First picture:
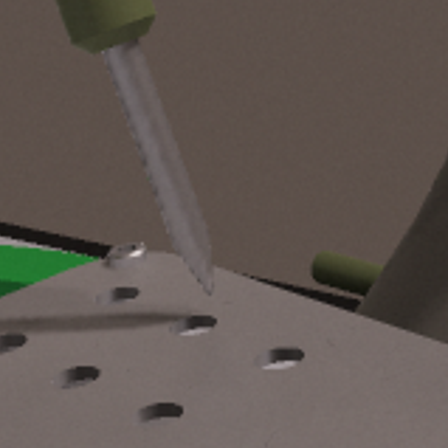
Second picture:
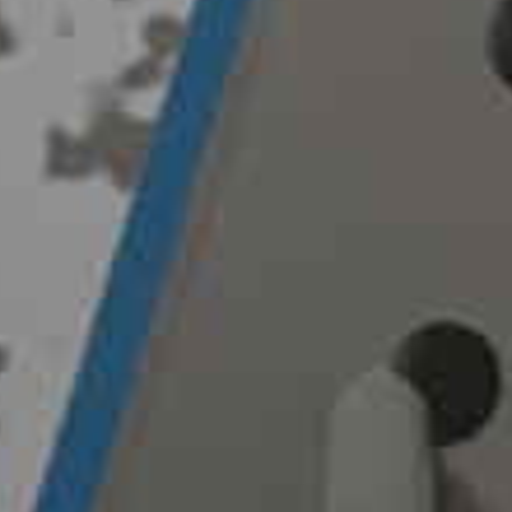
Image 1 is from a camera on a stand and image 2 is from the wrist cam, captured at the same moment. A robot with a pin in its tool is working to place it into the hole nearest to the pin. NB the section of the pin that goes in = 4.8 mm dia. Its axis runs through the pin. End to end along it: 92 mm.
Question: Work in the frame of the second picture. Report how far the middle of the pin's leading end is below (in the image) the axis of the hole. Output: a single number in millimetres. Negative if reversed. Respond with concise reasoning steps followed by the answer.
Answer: Tip at x=381, y=369, hole at x=444, y=385
Gap along the axis ≈ 2.7 mm
Pushed straight in, it lands at x=376, y=365
Its miss has a component of 20.4 px up in the image
Scale that way ≈ 20.95 px/mm
Offset = 20.4 / 20.95 = 1.0 mm
=> -1.0

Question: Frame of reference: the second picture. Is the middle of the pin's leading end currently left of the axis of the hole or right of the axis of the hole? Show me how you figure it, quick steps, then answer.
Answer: Tip at x=381, y=369, hole at x=444, y=385
Gap along the axis ≈ 2.7 mm
Pushed straight in, it lands at x=376, y=365
Its miss has a component of 68.3 px left
Scale that way ≈ 19.92 px/mm
Offset = 68.3 / 19.92 = 3.4 mm
=> Left

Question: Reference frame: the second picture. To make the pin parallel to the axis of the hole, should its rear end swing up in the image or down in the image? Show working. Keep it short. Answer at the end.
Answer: Tip at x=381, y=369
10 mm back along its center line: x=380, y=448
If it were straight, that would be at x=398, y=385
The difference has a component of 63.7 px down in the image
At about 22.49 px/mm, that's 63.7 / 22.49 = 2.8 mm
Its rear end leans asin(2.8 / 10) = 16° that way, so its tip points up in the image
=> Up

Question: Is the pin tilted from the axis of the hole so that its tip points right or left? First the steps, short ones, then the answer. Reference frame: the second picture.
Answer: Tip at x=381, y=369
10 mm back along its center line: x=380, y=448
If it were straight, that would be at x=398, y=385
The difference has a component of 17.3 px left
At about 21.34 px/mm, that's 17.3 / 21.34 = 0.8 mm
Its rear end leans asin(0.8 / 10) = 5° that way, so its tip points right
=> Right
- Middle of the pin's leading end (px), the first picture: x=211, y=295
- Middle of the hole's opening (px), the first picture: x=193, y=325
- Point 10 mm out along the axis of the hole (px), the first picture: x=178, y=251
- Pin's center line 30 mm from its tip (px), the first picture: x=128, y=70
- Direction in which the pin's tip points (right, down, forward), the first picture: [0.35, 0.94, 0.06]
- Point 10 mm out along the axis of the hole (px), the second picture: x=465, y=402
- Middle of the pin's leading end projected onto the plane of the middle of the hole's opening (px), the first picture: x=215, y=315
